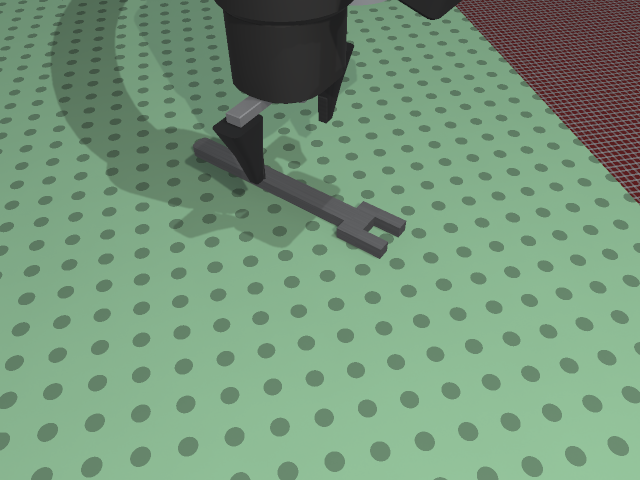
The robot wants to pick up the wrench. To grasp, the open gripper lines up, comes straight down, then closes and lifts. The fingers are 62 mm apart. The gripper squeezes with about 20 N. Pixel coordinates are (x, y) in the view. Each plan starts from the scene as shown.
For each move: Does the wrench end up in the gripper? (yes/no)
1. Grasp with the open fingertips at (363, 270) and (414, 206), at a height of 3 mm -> yes
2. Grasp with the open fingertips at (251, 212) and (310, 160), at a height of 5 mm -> yes
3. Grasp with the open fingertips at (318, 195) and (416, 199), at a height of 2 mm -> no
